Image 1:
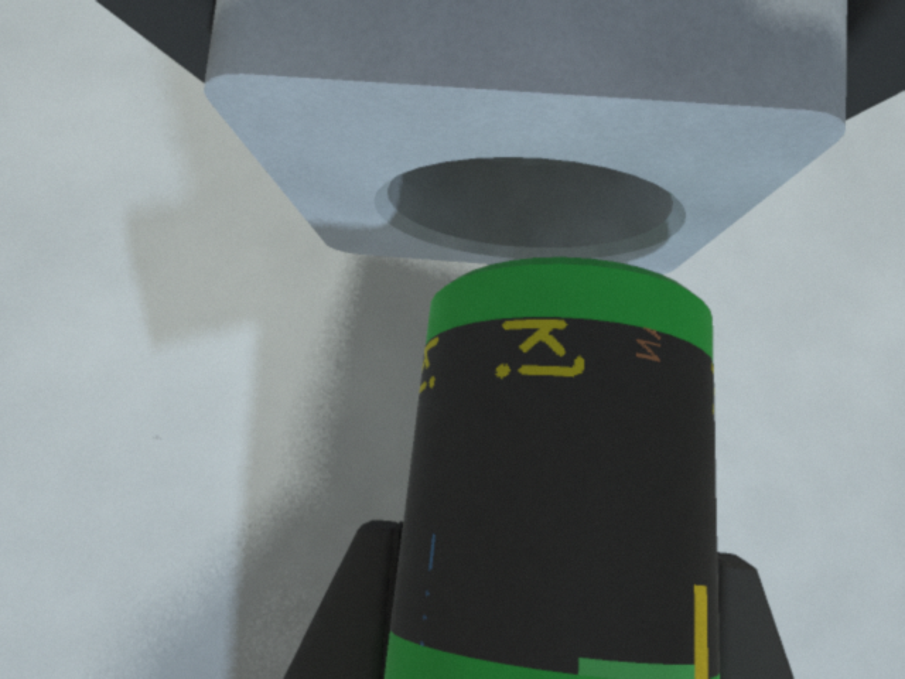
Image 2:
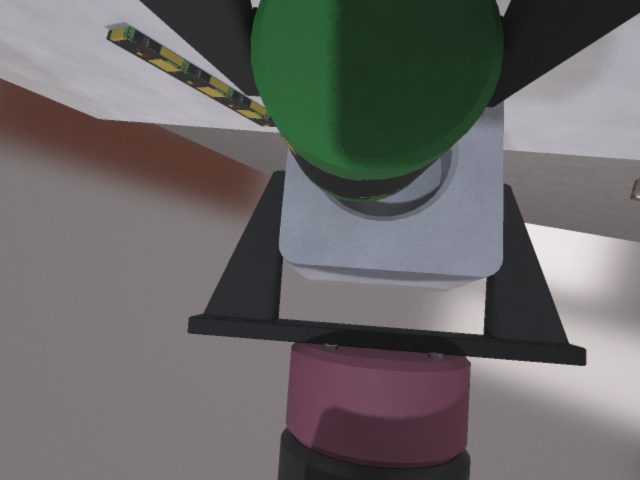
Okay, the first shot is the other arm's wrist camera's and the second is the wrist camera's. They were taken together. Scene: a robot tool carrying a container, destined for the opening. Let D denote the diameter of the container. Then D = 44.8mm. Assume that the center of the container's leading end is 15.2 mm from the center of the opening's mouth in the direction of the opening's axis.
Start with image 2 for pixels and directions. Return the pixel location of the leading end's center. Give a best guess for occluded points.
[361, 130]
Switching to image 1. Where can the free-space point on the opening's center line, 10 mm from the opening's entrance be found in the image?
[521, 277]
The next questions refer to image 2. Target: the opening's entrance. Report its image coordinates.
[383, 148]
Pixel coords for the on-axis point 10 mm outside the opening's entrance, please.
[385, 136]
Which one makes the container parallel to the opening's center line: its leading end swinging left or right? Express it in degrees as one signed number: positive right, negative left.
2
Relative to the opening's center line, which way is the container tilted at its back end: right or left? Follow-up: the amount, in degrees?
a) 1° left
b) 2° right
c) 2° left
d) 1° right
b
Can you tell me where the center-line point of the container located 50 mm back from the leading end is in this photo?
[371, 69]
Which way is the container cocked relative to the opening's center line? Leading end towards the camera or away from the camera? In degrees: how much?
away, 10°
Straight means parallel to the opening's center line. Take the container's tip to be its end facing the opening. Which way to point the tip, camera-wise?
Toward the camera.
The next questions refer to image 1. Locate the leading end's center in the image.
[566, 310]
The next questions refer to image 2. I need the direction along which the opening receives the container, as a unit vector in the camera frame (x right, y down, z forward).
[0.05, 0.19, 0.98]
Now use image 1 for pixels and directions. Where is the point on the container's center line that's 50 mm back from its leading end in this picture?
[548, 640]
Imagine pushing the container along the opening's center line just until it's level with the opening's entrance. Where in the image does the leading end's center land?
[572, 221]
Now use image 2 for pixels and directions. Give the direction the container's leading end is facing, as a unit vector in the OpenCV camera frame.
[0.05, 0.01, 1.00]
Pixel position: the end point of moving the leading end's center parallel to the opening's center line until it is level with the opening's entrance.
[360, 149]
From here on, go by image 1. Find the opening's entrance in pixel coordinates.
[525, 219]
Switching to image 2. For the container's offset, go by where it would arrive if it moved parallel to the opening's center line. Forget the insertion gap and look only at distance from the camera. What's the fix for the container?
Move it away from the camera.
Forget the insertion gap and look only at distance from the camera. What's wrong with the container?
Too close to the camera.
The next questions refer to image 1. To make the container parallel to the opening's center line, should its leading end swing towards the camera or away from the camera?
towards
